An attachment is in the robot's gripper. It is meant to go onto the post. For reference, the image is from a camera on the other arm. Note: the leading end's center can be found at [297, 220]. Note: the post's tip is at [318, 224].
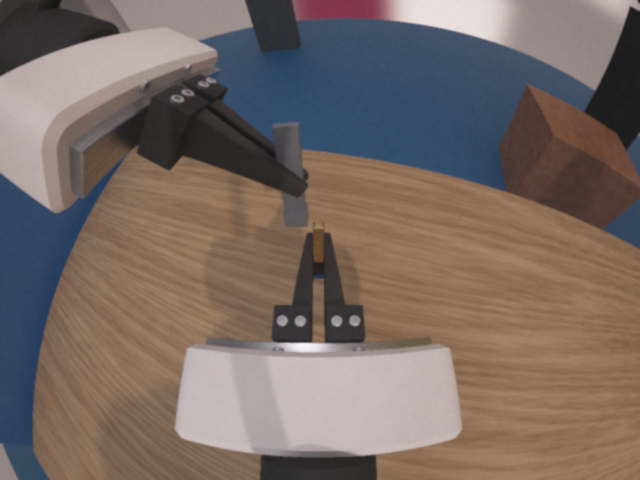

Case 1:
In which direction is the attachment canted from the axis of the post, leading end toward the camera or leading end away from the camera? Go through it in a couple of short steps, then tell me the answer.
If it were straight, the attachment would be seen about 35° from end-on
It's seen about 49° from end-on
Its back end leans 49 - 35 = 14° away from the camera, so its leading end points toward the camera
So: toward

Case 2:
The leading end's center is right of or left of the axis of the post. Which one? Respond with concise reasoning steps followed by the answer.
Leading end at [297, 220], post at [318, 224]
Gap along the axis ≈ 3.6 mm
Pushed straight on, it lands at [297, 224]
Its miss has a component of 21.0 px left
Scale that way ≈ 1.91 px/mm
Offset = 21.0 / 1.91 = 11.0 mm
So: left

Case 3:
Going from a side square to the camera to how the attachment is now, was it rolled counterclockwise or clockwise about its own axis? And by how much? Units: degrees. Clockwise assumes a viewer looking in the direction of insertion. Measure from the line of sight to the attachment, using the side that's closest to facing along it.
clockwise, 10°

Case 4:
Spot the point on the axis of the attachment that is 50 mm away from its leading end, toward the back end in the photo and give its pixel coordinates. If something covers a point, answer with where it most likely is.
[285, 127]

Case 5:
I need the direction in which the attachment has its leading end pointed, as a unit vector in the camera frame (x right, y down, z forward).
[0.04, 0.68, 0.73]

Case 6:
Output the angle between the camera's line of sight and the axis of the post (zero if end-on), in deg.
34°
